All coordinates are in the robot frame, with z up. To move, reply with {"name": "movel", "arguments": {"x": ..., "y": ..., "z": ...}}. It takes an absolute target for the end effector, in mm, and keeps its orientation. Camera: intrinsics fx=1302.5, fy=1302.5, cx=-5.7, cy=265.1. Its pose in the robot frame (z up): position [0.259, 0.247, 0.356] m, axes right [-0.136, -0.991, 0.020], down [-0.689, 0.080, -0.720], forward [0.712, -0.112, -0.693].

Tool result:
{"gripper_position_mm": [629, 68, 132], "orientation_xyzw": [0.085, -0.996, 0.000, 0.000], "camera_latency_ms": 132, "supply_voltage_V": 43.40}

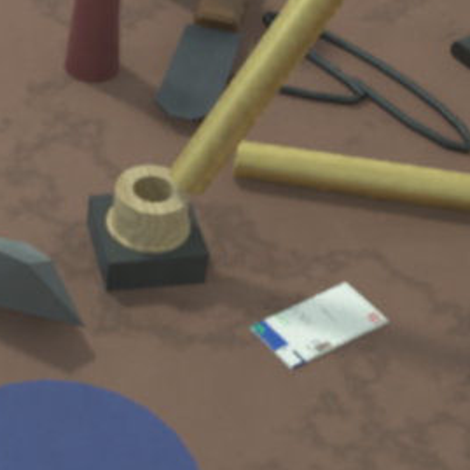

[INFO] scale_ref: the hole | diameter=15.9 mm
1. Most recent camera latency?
132 ms

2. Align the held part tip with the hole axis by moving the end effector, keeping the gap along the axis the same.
{"name": "movel", "arguments": {"x": 631, "y": 80, "z": 132}}

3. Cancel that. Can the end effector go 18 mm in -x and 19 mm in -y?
{"name": "movel", "arguments": {"x": 611, "y": 49, "z": 132}}
